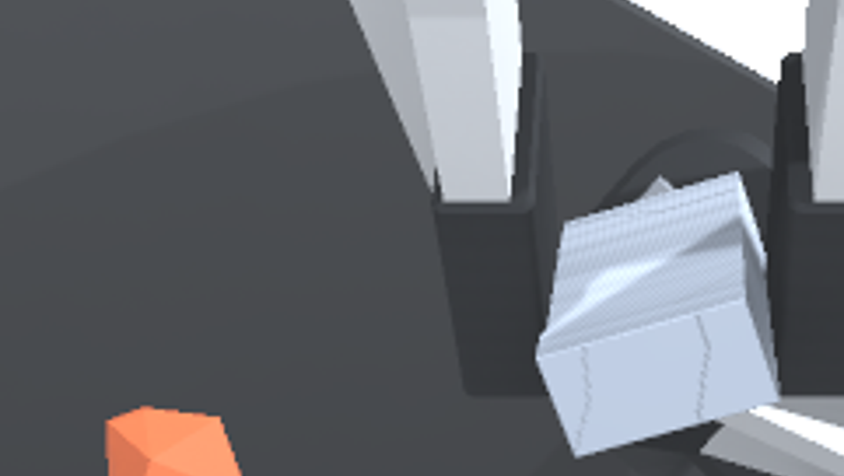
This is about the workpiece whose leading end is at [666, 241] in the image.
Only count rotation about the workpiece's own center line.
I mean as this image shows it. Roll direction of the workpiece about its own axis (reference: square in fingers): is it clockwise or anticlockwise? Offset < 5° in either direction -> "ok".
Anticlockwise
